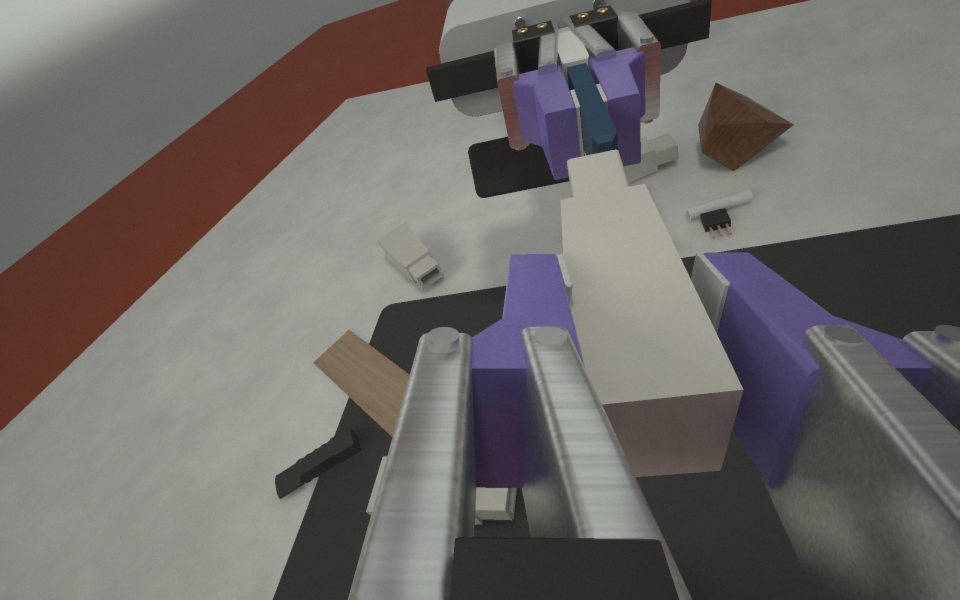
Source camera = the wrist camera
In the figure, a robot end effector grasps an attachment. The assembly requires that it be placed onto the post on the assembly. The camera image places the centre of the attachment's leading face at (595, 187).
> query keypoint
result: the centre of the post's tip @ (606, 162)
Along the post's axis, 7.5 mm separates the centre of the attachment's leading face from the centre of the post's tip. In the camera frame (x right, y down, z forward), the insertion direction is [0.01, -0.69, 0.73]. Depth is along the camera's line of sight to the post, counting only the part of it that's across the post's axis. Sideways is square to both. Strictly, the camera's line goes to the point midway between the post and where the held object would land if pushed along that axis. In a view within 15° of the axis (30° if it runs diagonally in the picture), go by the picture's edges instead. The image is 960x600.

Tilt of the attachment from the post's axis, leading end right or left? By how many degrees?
Right, 3°
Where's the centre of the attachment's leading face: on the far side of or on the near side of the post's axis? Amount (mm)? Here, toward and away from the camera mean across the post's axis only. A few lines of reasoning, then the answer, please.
Leading end at (595, 187), post at (606, 162)
Gap along the axis ≈ 7.5 mm
Pushed straight on, it lands at (591, 173)
Its miss has a component of 4.9 px to the far side
Scale that way ≈ 3.07 px/mm
Offset = 4.9 / 3.07 = 1.6 mm
Final answer: Far side, 1.6 mm
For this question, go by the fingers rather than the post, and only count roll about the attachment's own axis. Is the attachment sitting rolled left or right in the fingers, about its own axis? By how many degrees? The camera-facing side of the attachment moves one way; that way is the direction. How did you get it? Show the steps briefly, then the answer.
Across its leading end, its midline runs from (570, 191) to (620, 182)
Square in the fingers, that would run from (570, 187) to (619, 186)
So it's rolled about 13° left
Final answer: Left, 13°
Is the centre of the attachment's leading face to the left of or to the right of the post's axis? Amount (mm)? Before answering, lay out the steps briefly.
Leading end at (595, 187), post at (606, 162)
Gap along the axis ≈ 7.5 mm
Pushed straight on, it lands at (591, 173)
Its miss has a component of 18.5 px left
Scale that way ≈ 3.7 px/mm
Offset = 18.5 / 3.7 = 5.0 mm
Final answer: Left, 5.0 mm
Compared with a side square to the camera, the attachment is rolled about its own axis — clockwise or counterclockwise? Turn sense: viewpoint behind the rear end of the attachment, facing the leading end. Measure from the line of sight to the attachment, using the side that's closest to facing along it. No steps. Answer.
Clockwise
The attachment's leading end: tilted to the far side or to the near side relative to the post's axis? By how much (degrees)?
Near side, 5°
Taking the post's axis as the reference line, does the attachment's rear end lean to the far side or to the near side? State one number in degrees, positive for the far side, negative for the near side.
5
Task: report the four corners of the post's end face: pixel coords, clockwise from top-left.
(598, 144), (612, 141), (614, 179), (601, 182)
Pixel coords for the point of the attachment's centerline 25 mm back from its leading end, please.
(609, 249)
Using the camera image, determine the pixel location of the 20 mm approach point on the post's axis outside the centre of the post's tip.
(620, 200)
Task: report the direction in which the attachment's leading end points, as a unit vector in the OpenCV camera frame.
[0.02, -0.75, 0.66]
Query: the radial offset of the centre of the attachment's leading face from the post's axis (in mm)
5.2 mm
